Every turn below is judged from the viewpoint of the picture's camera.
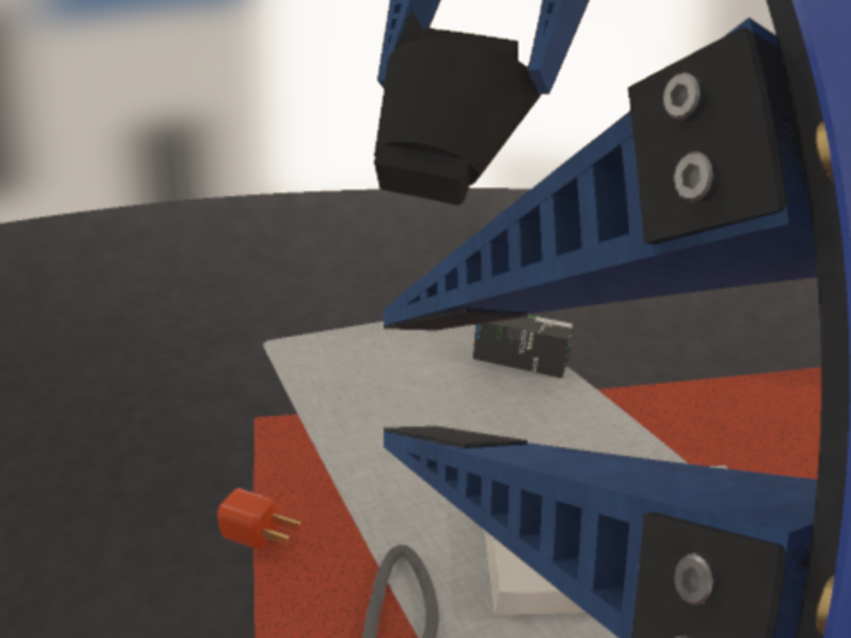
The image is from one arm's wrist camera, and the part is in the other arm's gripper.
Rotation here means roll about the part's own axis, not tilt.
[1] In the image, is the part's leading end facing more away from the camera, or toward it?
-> Toward

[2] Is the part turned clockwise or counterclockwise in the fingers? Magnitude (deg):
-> Clockwise, 17 degrees
